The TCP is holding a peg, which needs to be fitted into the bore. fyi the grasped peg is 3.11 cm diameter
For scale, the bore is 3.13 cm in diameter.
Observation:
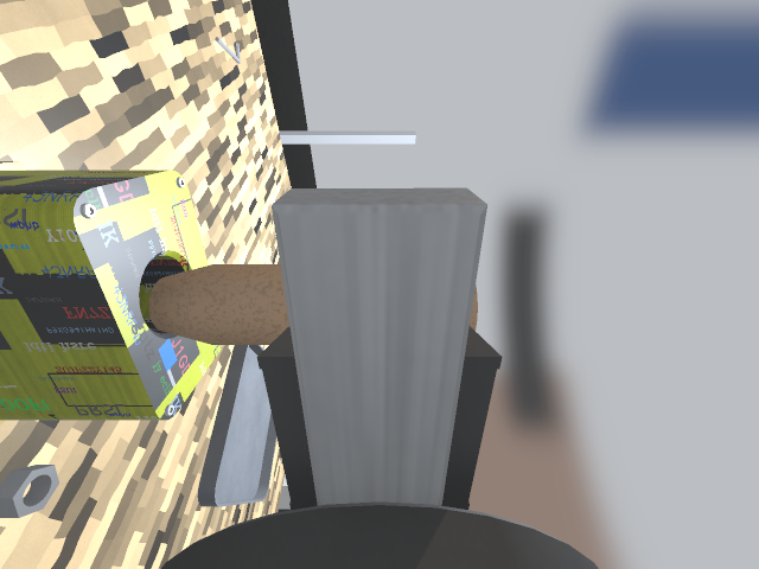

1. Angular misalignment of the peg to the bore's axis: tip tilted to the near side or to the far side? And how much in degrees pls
0°

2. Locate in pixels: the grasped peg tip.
[168, 304]

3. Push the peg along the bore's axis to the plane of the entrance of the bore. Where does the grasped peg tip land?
[165, 304]

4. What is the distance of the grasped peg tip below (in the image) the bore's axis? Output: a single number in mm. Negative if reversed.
3.8

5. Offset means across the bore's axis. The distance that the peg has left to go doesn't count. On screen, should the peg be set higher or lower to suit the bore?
higher

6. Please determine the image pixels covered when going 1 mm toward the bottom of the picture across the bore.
2.5

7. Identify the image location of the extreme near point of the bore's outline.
[143, 293]

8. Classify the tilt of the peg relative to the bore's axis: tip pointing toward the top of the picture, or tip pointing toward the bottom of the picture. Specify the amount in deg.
0°

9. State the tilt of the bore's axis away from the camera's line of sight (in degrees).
57°

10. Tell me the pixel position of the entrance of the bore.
[171, 294]

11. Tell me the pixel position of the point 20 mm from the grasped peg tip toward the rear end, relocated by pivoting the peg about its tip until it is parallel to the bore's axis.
[219, 304]

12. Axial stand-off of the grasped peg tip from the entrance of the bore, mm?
1.2 mm

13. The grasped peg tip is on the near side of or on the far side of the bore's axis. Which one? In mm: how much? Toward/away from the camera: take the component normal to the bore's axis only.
near side, 3.8 mm

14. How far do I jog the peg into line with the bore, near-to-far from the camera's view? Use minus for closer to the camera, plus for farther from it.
+3.8 mm

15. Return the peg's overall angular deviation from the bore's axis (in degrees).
0°
